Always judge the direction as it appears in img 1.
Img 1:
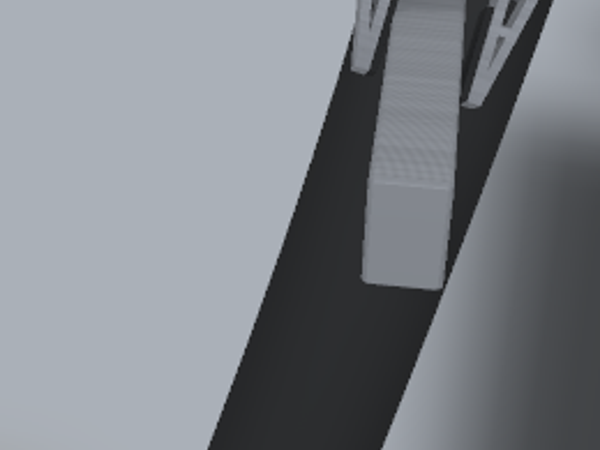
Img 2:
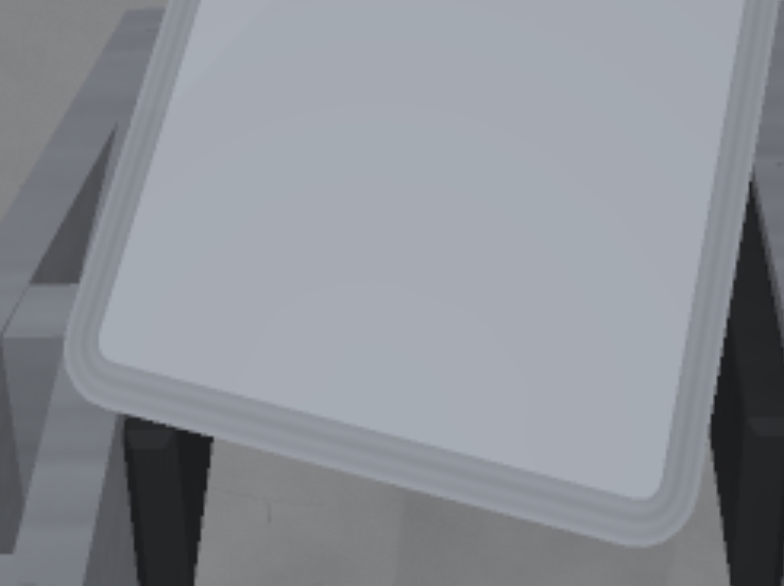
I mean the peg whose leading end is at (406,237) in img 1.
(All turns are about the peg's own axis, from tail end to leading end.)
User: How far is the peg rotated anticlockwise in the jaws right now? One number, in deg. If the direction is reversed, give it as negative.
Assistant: +14
